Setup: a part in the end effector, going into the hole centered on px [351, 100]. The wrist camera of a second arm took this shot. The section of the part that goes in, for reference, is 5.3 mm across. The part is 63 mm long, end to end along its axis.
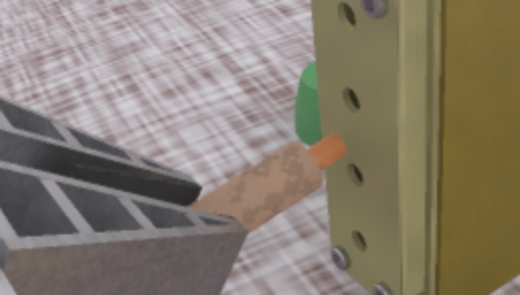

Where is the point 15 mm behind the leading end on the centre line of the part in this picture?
(281,180)

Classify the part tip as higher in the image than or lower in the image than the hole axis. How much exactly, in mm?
7.2 mm lower

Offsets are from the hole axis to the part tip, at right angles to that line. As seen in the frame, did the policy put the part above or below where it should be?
Below

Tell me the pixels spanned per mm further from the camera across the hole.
2.4

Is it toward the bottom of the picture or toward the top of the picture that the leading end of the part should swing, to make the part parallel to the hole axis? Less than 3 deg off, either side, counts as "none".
down

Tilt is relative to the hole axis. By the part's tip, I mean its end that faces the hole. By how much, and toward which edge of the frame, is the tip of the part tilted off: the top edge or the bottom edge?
5° toward the top edge

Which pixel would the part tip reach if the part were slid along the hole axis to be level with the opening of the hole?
(352,137)

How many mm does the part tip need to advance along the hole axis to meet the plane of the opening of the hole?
3.5 mm

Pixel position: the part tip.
(339,144)

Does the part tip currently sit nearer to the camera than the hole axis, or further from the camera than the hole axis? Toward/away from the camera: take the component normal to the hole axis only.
further

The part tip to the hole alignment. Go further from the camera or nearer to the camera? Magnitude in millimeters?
6.2 mm nearer

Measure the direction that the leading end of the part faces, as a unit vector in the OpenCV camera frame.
[0.76, -0.54, 0.37]

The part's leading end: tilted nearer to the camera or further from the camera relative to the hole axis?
nearer

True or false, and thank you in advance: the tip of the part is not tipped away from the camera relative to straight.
True

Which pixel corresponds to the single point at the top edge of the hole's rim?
(345,87)
